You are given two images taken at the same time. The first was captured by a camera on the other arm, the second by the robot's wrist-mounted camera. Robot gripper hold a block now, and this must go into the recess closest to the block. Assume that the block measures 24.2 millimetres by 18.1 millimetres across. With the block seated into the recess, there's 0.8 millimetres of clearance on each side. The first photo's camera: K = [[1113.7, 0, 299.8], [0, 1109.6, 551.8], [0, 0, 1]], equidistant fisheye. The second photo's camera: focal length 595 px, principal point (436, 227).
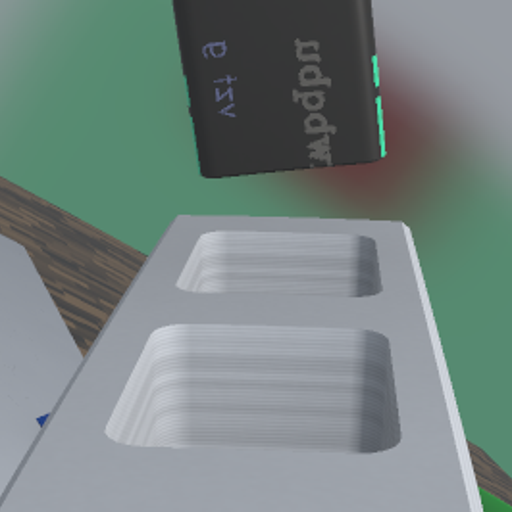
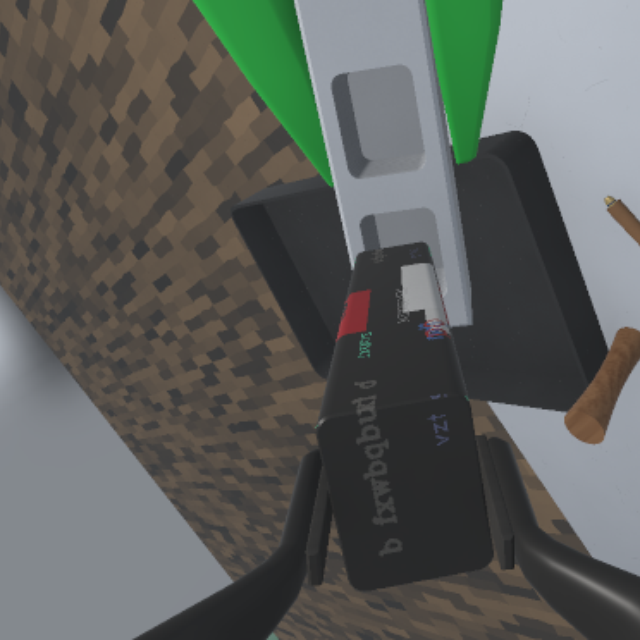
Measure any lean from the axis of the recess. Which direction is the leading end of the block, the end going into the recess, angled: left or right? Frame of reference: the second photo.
left
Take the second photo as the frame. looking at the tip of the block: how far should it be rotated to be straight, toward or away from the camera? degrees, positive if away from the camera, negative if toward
-8°
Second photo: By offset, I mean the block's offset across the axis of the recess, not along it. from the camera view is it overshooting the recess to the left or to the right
to the right
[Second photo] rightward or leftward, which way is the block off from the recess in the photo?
rightward
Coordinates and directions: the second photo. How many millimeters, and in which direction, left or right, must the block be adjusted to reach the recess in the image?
1.1 mm, left
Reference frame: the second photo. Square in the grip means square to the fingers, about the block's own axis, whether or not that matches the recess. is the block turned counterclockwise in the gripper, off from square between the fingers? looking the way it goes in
yes
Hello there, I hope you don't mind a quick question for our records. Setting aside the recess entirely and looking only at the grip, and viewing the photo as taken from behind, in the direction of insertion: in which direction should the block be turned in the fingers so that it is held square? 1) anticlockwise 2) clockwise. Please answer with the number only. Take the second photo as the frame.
2
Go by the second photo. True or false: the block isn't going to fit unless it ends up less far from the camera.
True
